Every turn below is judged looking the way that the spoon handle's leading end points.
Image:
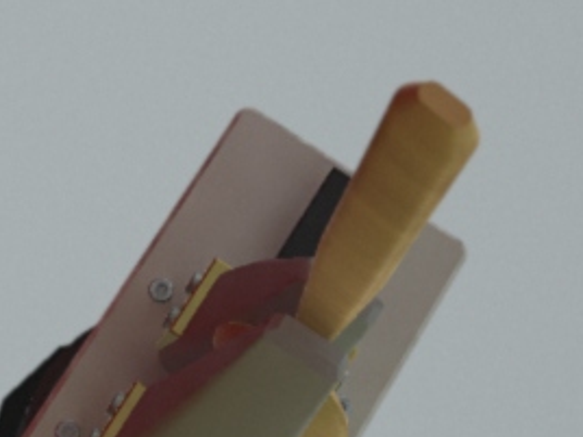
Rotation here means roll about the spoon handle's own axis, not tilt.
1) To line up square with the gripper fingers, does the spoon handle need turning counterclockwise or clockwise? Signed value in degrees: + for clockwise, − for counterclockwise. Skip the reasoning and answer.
9
